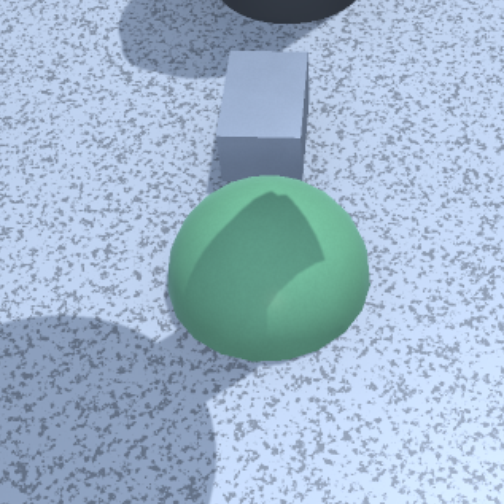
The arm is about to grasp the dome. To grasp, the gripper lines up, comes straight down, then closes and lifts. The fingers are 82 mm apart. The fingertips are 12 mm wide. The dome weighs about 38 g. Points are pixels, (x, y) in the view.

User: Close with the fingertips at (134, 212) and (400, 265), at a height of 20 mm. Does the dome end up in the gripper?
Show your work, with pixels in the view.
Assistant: Way in: clear.
The fingers overlap it by 11 mm from their tips.
They meet a corner or a slope.
That's too steep for friction to hold.
Answer: No
